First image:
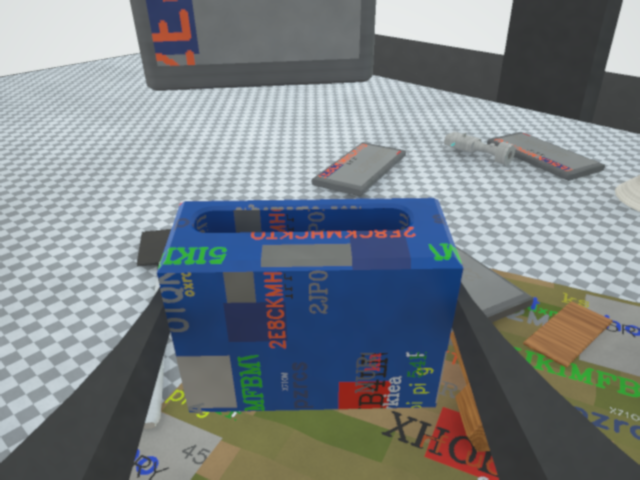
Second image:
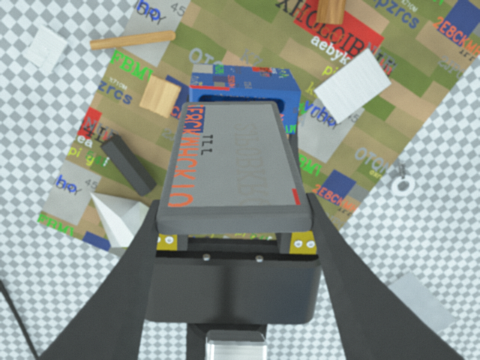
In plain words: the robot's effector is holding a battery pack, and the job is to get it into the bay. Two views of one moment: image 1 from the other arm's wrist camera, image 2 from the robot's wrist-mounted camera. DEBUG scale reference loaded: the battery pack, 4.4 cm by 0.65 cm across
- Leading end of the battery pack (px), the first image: (261, 82)
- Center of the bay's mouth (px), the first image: (302, 217)
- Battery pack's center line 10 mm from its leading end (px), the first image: (257, 29)
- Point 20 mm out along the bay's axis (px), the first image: (300, 131)
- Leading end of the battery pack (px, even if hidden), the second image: (229, 107)
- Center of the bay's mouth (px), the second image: (241, 105)
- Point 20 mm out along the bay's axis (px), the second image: (243, 119)
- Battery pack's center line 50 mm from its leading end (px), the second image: (231, 156)
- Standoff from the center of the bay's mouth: 26.8 mm
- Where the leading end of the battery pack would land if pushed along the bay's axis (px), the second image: (228, 89)
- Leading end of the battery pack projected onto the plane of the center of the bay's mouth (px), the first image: (269, 197)
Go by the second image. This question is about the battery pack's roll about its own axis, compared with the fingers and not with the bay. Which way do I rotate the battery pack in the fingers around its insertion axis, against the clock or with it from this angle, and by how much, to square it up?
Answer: Against the clock, 2°
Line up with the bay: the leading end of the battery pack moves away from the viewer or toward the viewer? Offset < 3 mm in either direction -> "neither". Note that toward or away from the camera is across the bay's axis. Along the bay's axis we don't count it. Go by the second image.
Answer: Away
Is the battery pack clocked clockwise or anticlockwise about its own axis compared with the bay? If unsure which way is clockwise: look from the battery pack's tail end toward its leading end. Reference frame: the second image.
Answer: Anticlockwise
